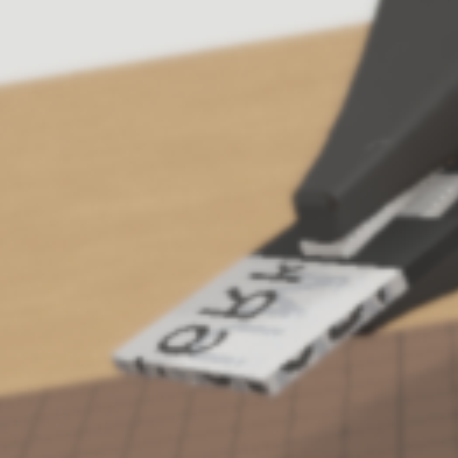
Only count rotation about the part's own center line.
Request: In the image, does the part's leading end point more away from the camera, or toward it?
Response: toward
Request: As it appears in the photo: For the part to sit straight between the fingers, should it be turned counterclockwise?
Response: no
